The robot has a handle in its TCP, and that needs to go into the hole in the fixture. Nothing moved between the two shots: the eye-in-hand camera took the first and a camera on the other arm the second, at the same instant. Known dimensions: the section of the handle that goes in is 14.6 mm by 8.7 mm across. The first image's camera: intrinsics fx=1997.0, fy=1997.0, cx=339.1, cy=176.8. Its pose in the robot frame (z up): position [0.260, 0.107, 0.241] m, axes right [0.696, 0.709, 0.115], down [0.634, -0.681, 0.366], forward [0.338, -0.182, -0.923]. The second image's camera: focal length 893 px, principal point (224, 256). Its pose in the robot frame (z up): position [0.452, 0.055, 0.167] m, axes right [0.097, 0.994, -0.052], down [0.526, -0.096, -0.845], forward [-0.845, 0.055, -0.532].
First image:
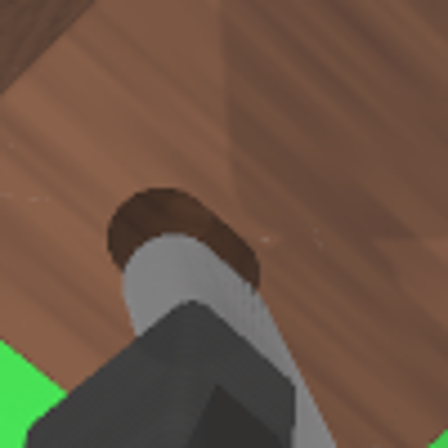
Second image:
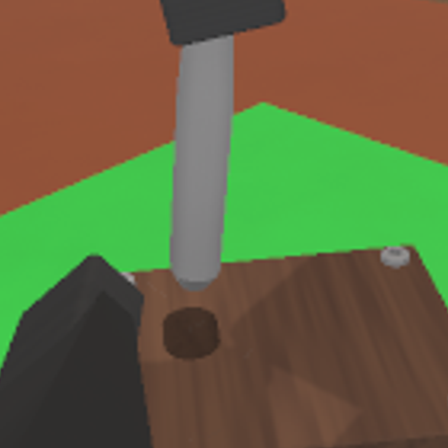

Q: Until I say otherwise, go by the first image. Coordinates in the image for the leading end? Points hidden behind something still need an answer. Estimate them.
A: (189, 287)
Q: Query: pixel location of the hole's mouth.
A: (184, 257)
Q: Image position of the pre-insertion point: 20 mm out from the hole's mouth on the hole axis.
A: (194, 351)
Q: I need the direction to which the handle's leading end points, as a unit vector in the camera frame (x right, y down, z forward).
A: [-0.21, -0.29, 0.93]
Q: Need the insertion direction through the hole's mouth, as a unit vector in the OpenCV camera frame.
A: [-0.11, -0.37, 0.92]
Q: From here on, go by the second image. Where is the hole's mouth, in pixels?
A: (190, 332)
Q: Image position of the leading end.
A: (193, 277)
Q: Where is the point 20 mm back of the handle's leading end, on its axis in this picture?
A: (199, 178)
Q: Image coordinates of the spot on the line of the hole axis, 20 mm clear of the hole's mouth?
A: (182, 240)
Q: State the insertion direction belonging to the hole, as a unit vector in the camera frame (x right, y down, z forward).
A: [0.05, 0.85, 0.53]
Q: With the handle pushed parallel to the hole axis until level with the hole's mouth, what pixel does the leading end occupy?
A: (197, 327)
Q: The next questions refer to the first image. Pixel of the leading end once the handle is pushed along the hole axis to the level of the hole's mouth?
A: (183, 238)
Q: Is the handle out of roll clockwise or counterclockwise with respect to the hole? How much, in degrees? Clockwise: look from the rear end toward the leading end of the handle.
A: 1° clockwise
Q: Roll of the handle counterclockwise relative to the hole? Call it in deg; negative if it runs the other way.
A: -1
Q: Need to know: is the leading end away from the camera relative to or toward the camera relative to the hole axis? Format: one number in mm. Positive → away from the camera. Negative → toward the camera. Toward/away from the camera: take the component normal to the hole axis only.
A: -2
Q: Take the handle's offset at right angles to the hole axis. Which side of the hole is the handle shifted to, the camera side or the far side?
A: The camera side, 2 mm.
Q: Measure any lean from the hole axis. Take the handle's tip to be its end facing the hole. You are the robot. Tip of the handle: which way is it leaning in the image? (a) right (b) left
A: b
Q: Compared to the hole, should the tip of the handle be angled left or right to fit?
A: Right.
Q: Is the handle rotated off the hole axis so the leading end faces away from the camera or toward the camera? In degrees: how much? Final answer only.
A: 4° away
